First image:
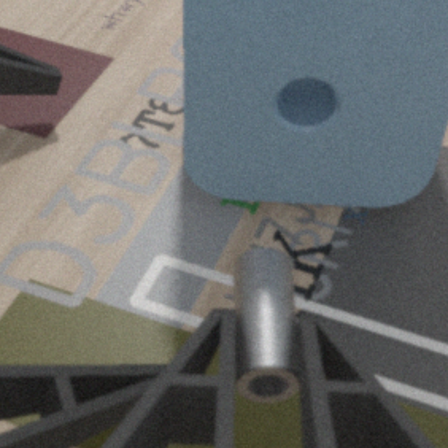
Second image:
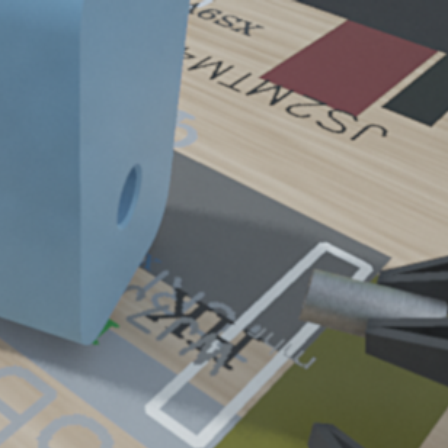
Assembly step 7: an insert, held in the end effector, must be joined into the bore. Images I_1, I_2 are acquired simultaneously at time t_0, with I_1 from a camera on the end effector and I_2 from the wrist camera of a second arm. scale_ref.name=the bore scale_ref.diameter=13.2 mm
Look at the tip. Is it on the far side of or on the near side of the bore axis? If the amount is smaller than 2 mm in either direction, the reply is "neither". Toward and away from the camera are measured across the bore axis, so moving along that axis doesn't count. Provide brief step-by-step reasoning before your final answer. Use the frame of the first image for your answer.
The first image: tip at x=262, y=267, bore at x=306, y=105
The second image: tip at x=306, y=294, bore at x=129, y=197
Let g be the gap along the axis, d the offset away from the first image's camera, and s the offset to the right in the first image
s ≈ -9.4 mm
In the first image it looks 29.3 mm out along the axis: 0.61 g + 0.79 d + 0.03 s = 29.3
In the second image it looks 40.5 mm out along the axis: 0.96 g + 0.18 d + 0.19 s = 40.5
Solving: g = 43.3 mm, d = 4.0 mm
Answer: Far side
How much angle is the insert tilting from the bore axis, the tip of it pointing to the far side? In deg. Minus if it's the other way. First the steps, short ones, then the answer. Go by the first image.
If it were straight, the insert would be seen about 49° from end-on
It's seen about 49° from end-on
Its tail end leans 49 - 49 = 0°
Answer: 0
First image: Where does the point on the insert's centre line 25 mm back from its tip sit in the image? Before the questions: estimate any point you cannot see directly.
x=267, y=381
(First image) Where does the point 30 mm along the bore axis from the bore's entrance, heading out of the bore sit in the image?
x=311, y=201
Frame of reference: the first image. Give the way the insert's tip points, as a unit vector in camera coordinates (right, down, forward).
[-0.04, -0.73, 0.69]
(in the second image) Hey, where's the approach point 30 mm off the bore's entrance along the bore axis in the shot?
x=260, y=232
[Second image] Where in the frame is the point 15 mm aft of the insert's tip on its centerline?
x=381, y=314
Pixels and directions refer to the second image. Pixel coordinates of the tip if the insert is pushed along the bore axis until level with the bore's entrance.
x=113, y=239
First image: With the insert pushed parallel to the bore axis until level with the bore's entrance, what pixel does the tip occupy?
x=264, y=122
